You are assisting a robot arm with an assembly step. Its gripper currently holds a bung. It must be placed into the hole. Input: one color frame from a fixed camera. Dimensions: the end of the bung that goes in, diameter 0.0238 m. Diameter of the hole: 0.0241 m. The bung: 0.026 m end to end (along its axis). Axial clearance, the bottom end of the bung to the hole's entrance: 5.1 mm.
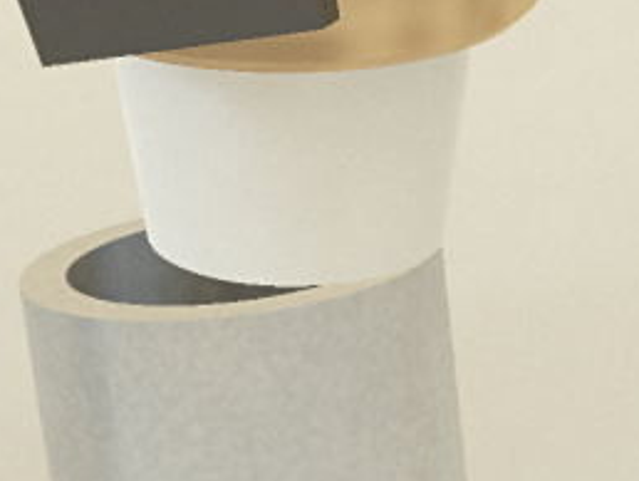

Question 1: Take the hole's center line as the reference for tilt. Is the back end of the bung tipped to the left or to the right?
right
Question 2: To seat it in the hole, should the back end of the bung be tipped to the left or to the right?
left
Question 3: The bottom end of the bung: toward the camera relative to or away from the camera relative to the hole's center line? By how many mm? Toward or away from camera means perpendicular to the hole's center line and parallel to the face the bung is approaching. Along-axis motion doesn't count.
14 mm toward
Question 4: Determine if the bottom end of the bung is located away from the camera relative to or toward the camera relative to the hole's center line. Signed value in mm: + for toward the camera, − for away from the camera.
14
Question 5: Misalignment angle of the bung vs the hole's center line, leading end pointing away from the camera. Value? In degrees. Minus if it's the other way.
7
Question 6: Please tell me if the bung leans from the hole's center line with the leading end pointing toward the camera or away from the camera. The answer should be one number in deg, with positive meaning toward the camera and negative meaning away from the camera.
-7
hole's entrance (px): (231, 256)
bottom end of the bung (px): (298, 228)
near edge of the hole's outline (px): (235, 302)
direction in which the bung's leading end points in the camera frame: [-0.03, 0.88, 0.47]
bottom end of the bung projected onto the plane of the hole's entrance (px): (307, 299)
